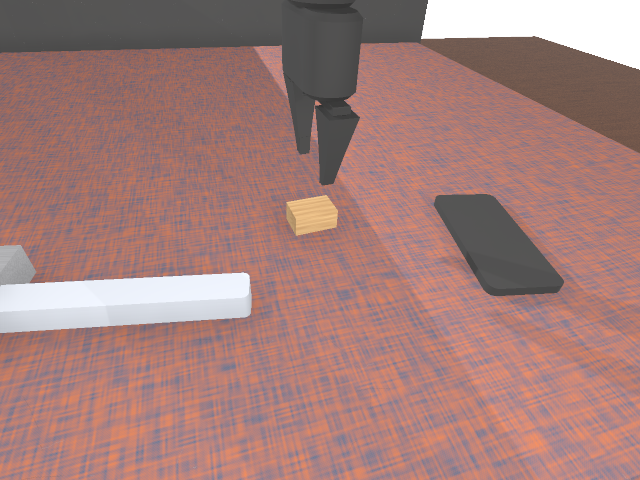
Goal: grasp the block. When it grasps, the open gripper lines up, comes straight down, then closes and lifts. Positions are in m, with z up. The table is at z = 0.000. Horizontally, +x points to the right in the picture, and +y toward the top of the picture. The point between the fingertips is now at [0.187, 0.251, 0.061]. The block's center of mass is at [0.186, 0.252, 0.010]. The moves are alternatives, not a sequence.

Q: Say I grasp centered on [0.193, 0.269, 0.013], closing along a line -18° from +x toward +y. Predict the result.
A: It slips out as the fingers close.

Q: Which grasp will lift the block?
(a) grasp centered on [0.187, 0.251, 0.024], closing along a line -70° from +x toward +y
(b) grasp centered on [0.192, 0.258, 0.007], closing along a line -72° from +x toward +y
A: (b)

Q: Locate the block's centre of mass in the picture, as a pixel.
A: [311, 214]
